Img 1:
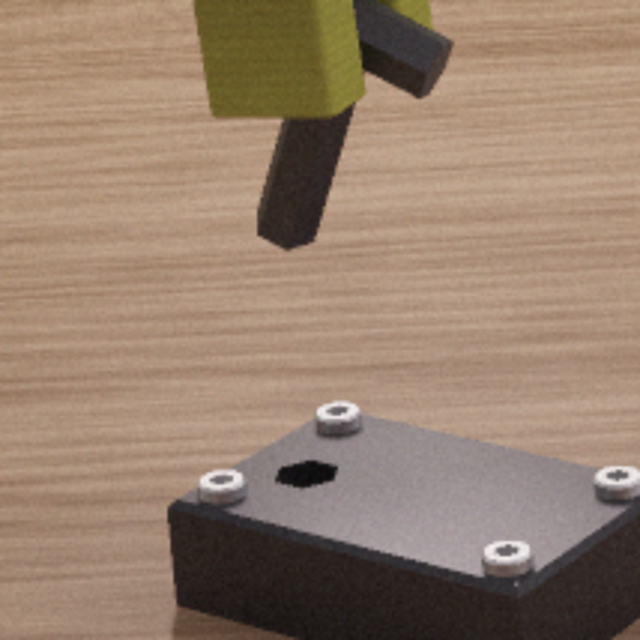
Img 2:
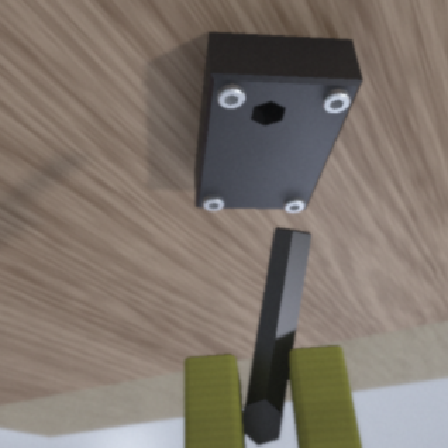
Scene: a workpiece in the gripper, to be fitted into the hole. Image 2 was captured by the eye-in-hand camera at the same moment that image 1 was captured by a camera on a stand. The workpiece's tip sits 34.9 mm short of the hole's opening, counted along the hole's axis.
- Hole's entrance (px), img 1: (306, 474)
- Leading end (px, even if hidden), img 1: (284, 229)
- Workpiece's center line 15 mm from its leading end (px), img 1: (307, 152)
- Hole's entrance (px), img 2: (268, 113)
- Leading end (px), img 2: (293, 230)
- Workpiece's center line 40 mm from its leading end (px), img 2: (261, 421)
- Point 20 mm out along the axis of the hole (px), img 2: (275, 178)
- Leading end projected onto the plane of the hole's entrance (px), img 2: (277, 109)
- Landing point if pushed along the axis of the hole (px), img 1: (305, 466)

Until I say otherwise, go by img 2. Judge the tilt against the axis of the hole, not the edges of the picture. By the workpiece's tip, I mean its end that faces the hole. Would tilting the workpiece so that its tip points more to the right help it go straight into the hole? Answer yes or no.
no

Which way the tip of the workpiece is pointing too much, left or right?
It points too much to the right.

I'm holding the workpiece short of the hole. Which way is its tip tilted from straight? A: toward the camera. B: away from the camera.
A

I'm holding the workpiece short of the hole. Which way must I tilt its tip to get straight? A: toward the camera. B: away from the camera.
B

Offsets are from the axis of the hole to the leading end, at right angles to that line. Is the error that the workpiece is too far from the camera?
No

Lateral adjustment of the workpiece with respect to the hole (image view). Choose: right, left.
Left

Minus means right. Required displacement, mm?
2 mm

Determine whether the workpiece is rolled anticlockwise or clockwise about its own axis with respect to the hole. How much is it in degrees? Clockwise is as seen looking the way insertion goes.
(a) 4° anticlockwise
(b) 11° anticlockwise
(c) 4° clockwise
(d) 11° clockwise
b
